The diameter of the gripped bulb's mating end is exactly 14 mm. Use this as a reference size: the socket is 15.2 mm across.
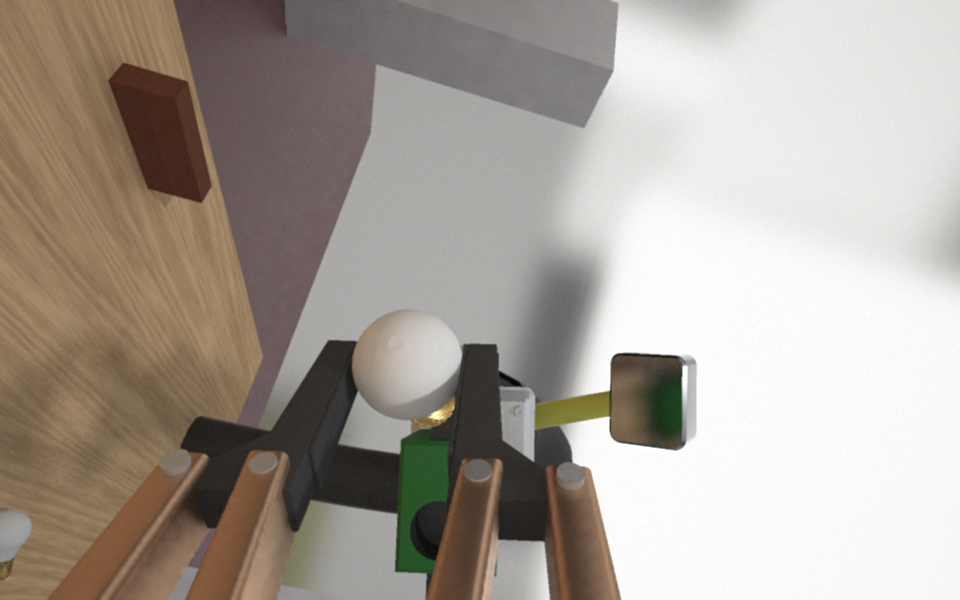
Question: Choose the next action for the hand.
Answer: Tilt the gripped bulb's back end 2 deg right and 19 deg down in the image, pivoting on its leading end. Shift the gripped bulb 2.3 mm right and 33.3 mm down in the image. Then push it straight in.
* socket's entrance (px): (438, 530)
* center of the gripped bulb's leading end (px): (430, 403)
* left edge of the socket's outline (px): (409, 530)
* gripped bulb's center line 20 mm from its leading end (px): (416, 378)
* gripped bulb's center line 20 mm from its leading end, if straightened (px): (418, 406)
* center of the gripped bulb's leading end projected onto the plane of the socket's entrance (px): (431, 402)
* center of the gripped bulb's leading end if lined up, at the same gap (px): (437, 532)
